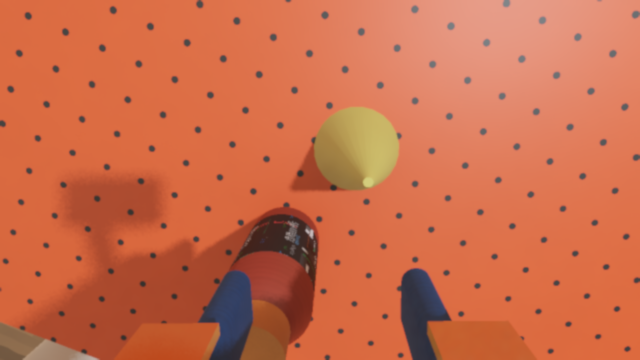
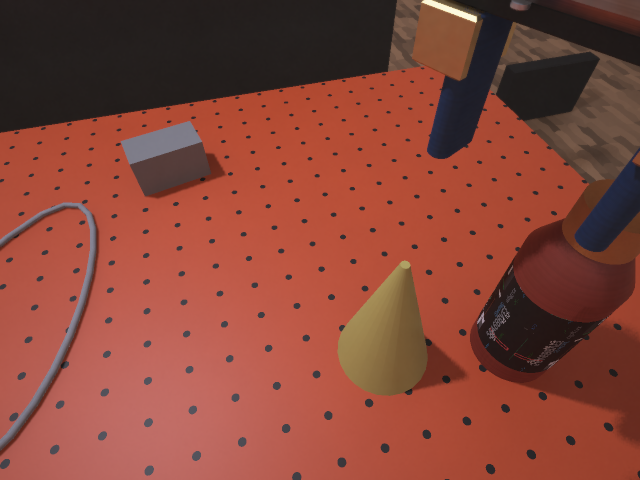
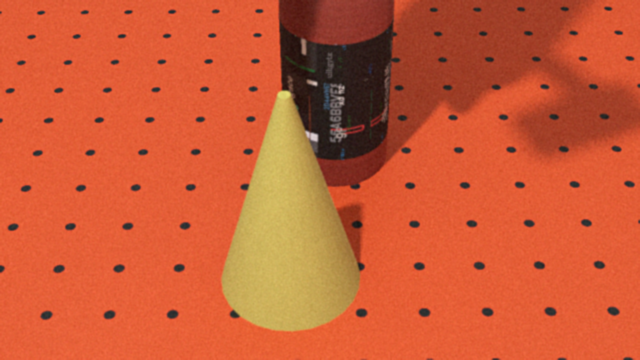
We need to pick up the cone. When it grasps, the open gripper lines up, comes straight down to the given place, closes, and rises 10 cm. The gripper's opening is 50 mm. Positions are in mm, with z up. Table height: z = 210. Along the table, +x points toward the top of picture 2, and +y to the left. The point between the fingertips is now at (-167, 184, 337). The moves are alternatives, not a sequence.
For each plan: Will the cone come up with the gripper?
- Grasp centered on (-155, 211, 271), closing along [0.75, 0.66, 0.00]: No
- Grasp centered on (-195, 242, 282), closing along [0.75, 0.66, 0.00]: No
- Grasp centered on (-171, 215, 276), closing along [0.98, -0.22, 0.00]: Yes
